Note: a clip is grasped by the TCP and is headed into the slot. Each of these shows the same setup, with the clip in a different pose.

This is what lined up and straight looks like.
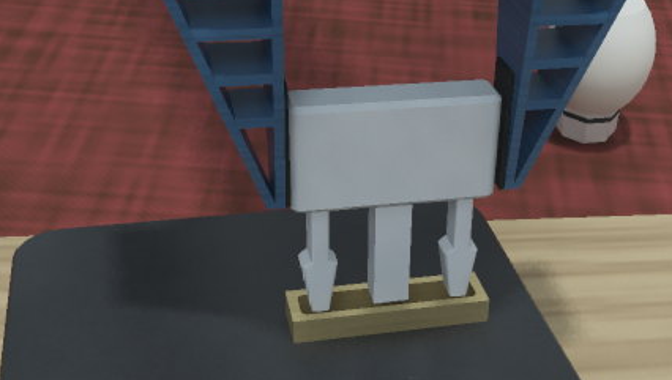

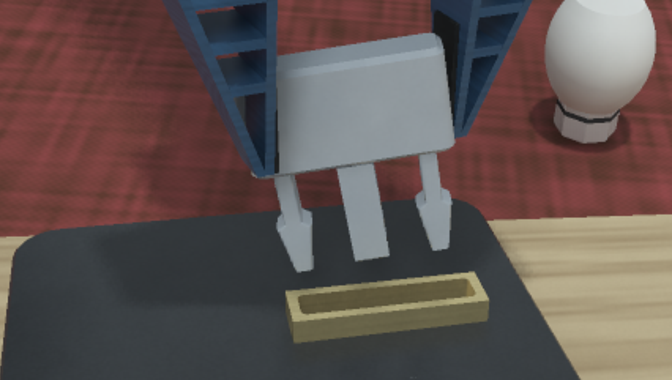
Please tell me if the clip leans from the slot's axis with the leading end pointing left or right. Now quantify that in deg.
Right, 10°
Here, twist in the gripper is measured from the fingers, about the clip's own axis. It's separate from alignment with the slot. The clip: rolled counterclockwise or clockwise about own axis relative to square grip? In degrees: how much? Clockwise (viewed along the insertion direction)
Clockwise, 23°
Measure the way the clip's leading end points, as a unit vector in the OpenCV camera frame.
[0.12, 0.79, 0.60]

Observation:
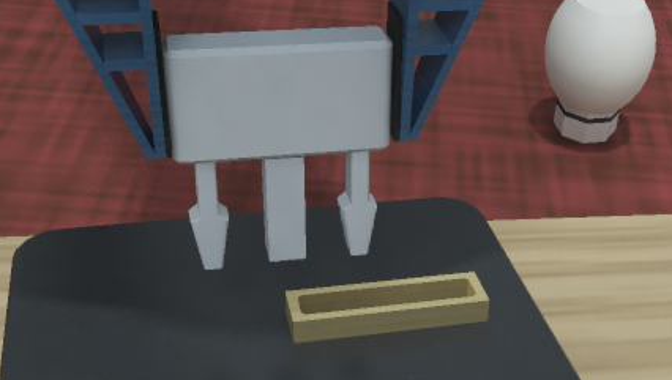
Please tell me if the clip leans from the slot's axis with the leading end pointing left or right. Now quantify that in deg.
0°
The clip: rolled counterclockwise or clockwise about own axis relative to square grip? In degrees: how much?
0°
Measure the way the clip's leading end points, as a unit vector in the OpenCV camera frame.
[-0.05, 0.83, 0.56]

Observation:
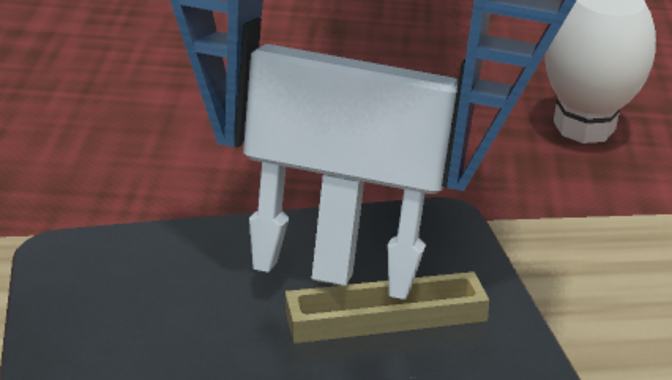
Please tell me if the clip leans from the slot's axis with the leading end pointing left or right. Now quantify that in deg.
Left, 6°
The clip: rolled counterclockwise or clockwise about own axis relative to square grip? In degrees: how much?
0°
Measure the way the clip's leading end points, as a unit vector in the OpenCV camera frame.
[-0.15, 0.90, 0.40]

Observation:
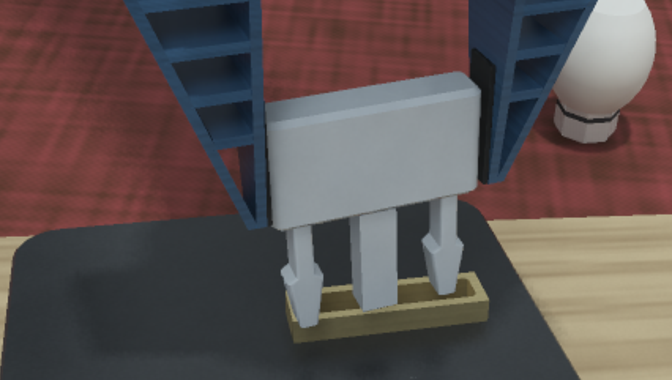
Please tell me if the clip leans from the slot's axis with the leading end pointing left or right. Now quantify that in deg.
Right, 2°
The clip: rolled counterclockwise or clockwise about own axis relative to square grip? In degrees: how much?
Clockwise, 1°
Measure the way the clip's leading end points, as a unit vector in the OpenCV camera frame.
[-0.01, 0.80, 0.60]

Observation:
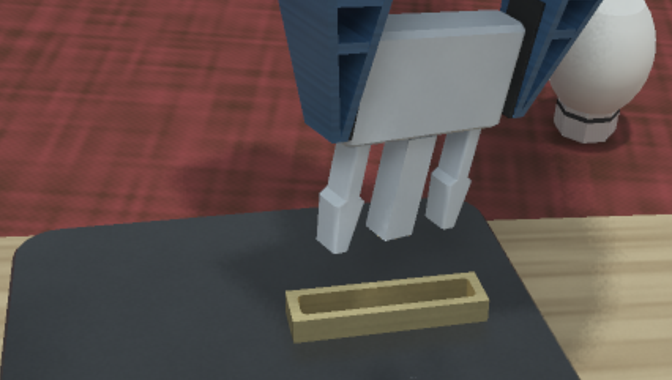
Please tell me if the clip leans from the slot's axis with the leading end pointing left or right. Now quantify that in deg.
Left, 11°
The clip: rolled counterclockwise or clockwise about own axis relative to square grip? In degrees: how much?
0°
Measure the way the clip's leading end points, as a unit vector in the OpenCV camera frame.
[-0.23, 0.82, 0.52]

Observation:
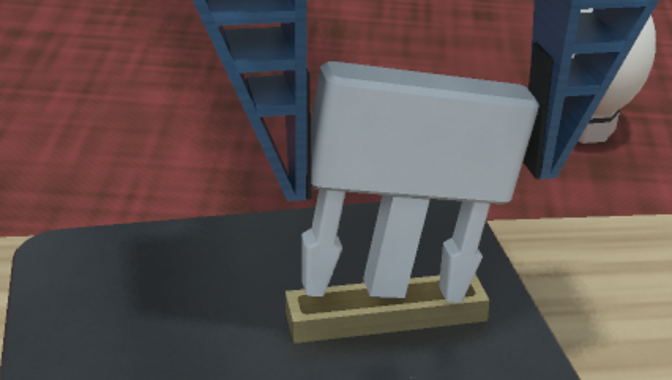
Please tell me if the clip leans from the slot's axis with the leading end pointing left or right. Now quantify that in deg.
Left, 10°
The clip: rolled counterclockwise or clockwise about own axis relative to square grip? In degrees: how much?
0°
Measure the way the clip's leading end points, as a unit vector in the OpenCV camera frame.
[-0.23, 0.83, 0.51]

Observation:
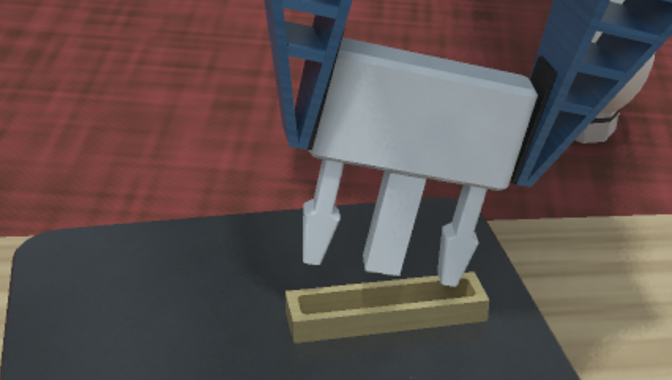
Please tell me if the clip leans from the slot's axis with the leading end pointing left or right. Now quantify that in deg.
Left, 12°
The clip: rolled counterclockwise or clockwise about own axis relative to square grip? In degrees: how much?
Clockwise, 8°
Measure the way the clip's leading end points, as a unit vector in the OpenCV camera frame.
[-0.25, 0.83, 0.49]
